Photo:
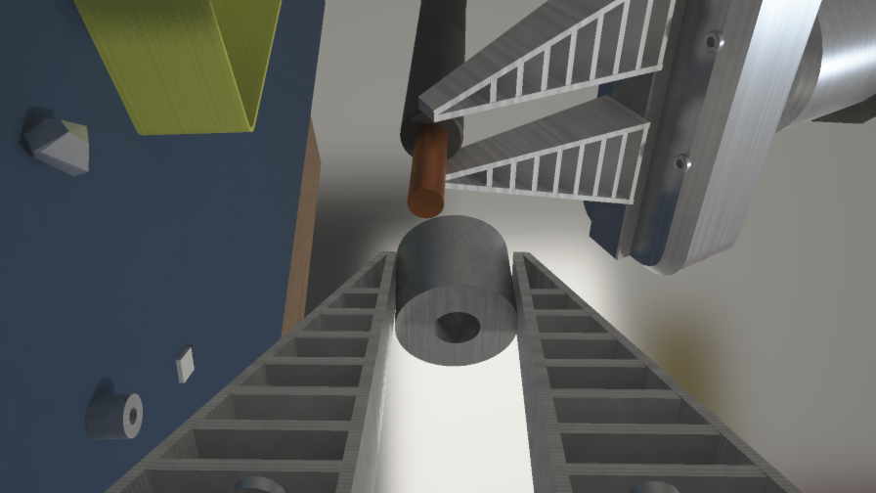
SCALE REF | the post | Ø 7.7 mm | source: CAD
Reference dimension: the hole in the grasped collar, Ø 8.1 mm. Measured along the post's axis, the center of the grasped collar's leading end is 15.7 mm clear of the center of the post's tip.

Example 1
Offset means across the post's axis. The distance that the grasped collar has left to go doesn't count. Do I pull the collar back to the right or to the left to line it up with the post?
left

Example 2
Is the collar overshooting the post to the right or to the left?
right

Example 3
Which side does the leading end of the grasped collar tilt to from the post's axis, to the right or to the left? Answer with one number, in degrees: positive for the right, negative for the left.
-4

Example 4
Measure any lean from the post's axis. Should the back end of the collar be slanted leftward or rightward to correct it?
It should be slanted leftward.

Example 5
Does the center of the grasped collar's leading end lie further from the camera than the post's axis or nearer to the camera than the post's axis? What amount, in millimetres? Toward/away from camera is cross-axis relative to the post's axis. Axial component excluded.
0.6 mm further

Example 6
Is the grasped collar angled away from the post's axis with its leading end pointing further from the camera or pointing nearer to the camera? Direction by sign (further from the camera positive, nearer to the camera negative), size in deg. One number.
-2

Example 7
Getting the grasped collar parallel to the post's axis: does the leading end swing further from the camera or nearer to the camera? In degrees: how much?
2° further

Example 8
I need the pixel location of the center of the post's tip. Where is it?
(425, 203)

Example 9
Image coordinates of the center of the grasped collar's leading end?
(452, 256)

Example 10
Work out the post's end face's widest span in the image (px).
37

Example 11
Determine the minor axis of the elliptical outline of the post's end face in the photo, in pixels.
30

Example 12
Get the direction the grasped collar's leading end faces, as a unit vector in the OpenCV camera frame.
[-0.03, -0.67, 0.74]

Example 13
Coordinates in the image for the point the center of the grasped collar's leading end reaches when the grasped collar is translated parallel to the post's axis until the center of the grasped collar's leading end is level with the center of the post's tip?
(453, 207)

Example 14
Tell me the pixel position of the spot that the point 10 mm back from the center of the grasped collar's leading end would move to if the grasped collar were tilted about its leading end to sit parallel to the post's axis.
(450, 293)
